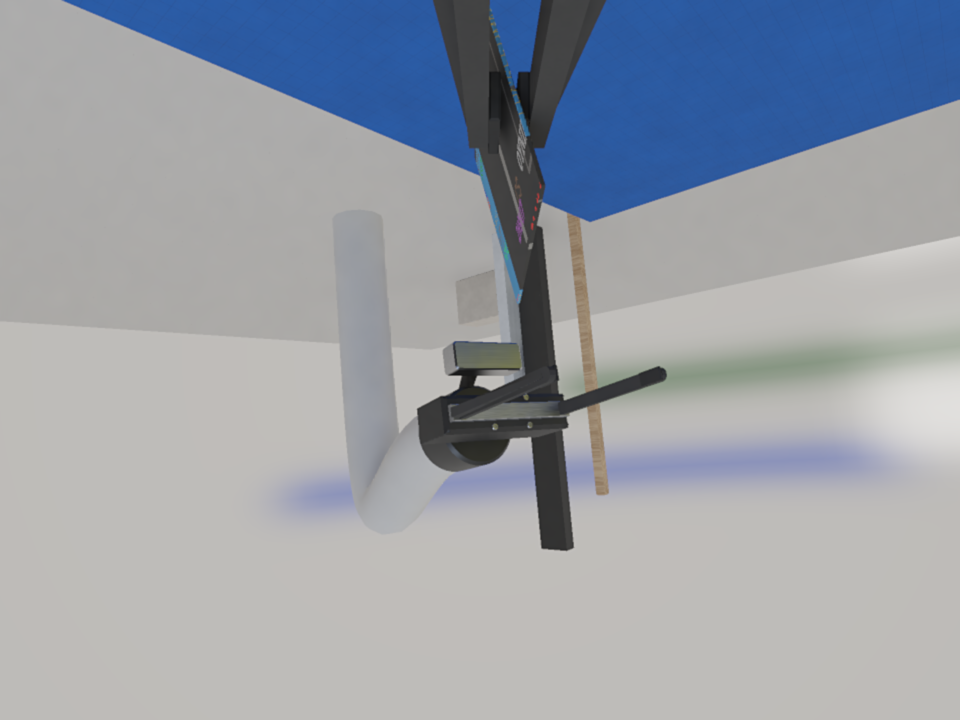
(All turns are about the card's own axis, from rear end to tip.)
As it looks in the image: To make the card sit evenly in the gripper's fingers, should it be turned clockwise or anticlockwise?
clockwise
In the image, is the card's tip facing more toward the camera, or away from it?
away
